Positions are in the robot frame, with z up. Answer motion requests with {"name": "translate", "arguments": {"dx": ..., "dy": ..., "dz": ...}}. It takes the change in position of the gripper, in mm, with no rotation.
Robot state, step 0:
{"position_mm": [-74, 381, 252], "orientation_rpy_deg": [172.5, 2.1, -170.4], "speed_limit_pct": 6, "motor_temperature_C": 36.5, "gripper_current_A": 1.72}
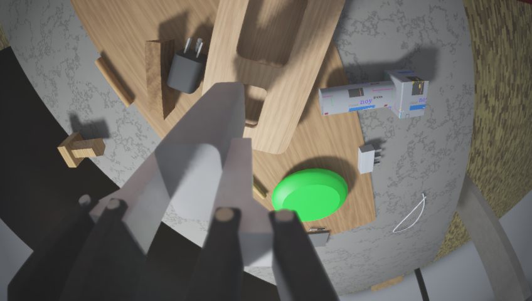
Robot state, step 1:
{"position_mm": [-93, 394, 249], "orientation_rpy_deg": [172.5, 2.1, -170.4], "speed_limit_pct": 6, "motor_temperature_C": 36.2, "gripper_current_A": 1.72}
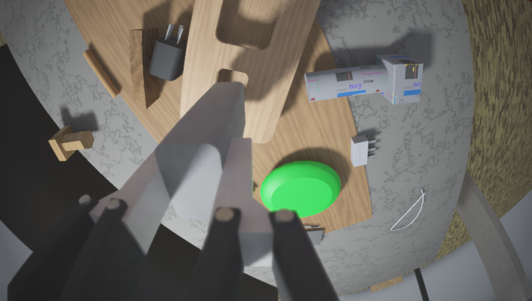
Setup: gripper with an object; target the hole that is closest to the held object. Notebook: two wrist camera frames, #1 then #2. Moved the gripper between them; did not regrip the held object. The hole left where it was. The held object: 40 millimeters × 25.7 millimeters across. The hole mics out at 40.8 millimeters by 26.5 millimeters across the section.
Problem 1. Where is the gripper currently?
[-93, 394, 249]
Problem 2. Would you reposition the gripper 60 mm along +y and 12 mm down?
{"name": "translate", "arguments": {"dx": 0, "dy": 60, "dz": -12}}
